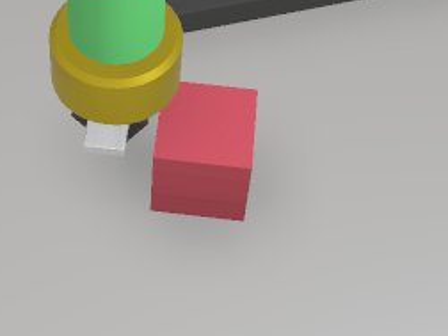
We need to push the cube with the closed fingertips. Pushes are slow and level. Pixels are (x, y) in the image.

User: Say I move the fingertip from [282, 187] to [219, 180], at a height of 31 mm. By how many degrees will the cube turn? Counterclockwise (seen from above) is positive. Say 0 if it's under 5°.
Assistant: -20
